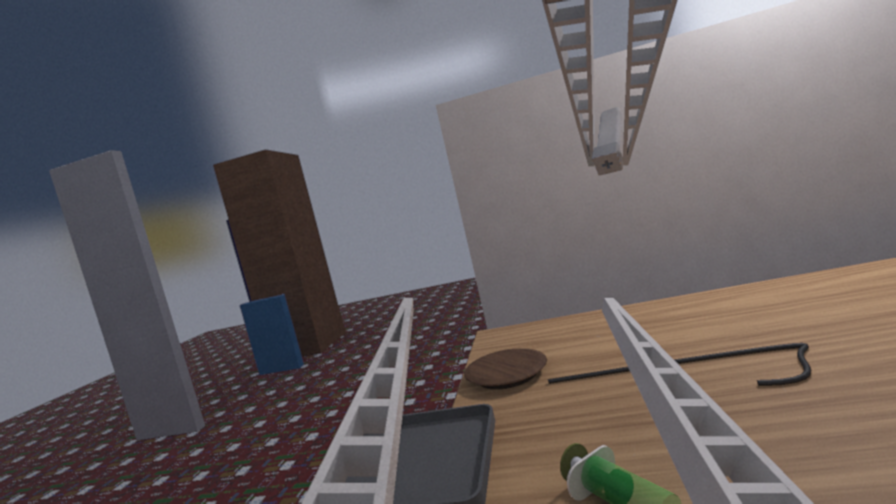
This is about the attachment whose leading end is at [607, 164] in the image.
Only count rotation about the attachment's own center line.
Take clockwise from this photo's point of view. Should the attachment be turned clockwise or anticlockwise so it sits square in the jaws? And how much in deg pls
16 degrees clockwise
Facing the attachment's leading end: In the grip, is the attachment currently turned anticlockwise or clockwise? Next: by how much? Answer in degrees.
16 degrees anticlockwise
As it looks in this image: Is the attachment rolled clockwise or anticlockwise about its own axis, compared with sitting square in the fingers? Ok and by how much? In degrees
16 degrees anticlockwise
